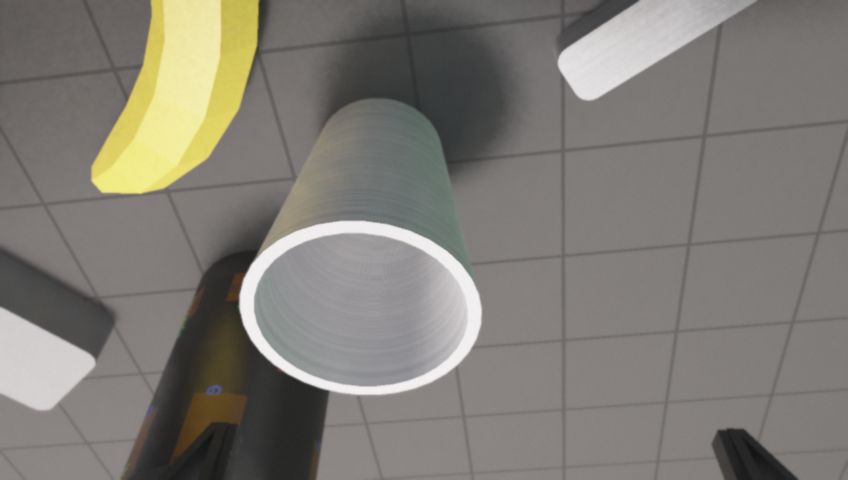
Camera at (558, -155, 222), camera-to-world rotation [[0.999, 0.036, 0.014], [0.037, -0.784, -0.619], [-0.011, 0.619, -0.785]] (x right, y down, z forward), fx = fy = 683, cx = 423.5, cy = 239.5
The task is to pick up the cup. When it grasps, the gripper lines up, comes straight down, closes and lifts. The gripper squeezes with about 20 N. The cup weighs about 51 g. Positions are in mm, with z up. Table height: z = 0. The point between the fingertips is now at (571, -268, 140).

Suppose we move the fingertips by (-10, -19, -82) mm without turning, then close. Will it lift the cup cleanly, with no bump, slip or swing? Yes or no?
No

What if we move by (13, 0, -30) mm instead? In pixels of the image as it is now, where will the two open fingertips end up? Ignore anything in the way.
(324, 323) and (726, 328)

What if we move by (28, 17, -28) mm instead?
(390, 276) and (825, 281)

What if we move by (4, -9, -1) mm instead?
(266, 454) and (719, 459)

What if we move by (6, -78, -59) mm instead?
(327, 426) and (604, 430)
